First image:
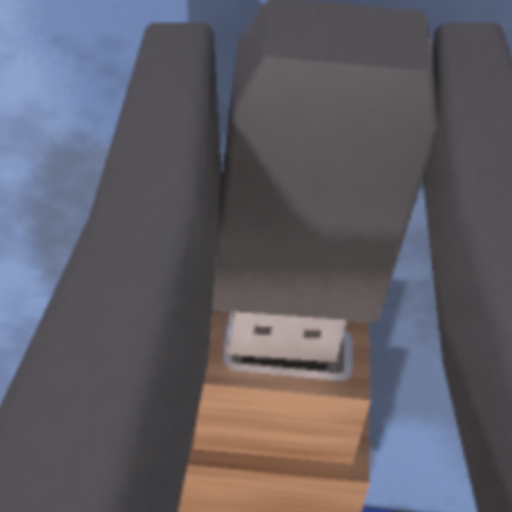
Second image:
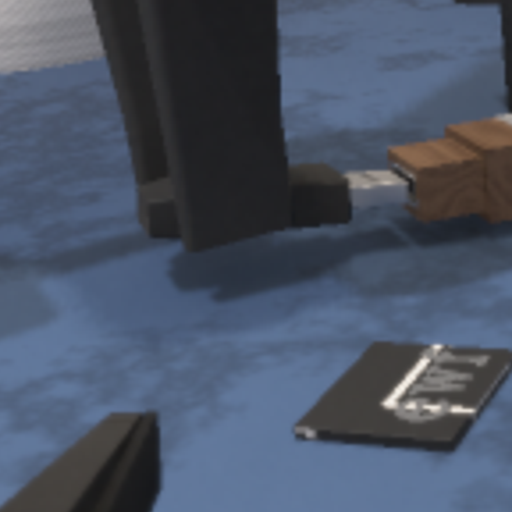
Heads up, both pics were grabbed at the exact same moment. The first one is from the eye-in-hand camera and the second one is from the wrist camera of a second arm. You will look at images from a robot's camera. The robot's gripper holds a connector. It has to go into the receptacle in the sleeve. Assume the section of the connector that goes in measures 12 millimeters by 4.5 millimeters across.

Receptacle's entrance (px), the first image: (288, 349)
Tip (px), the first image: (282, 340)
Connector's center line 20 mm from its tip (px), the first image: (303, 238)
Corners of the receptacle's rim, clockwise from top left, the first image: (233, 324), (344, 335), (344, 374), (230, 363)
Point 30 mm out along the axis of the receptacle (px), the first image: (324, 166)
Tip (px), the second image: (398, 186)
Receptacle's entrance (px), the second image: (404, 184)
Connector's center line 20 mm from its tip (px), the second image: (298, 195)
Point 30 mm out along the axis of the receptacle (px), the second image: (255, 212)
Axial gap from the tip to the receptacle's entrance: 0.2 cm
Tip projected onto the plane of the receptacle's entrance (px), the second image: (405, 185)
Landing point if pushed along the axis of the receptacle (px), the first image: (280, 348)
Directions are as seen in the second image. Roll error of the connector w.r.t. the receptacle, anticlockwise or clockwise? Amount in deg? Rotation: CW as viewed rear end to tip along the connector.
Anticlockwise, 2°
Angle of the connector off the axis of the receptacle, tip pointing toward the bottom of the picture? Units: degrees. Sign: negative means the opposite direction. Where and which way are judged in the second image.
5
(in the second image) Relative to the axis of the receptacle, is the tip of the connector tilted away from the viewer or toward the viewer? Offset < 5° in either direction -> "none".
none
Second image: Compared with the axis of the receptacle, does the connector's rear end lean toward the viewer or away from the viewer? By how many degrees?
Toward, 2°
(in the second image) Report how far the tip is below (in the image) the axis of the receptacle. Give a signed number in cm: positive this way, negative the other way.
0.0
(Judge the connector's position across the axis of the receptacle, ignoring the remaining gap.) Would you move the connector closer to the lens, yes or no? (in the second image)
No
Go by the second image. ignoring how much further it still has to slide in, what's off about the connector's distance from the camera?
it's too close
